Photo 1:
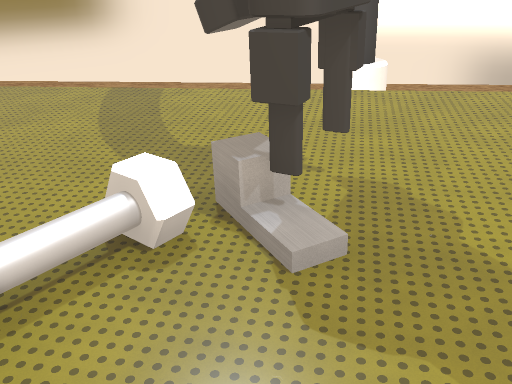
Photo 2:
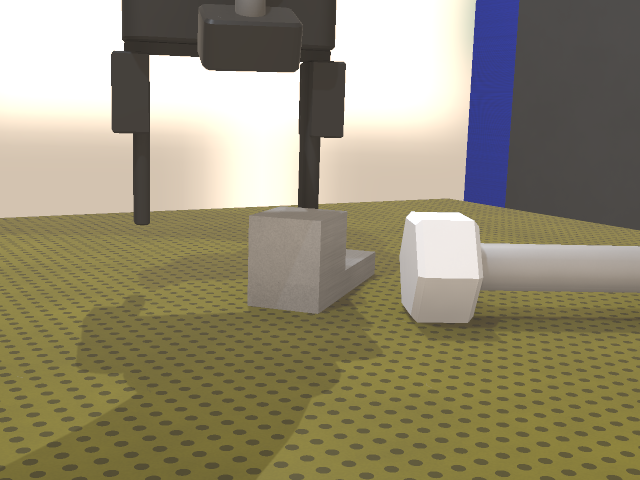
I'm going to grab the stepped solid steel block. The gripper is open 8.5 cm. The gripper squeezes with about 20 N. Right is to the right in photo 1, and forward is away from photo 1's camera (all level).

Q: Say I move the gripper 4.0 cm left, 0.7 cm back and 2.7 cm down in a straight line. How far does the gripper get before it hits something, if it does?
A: About 1.2 cm
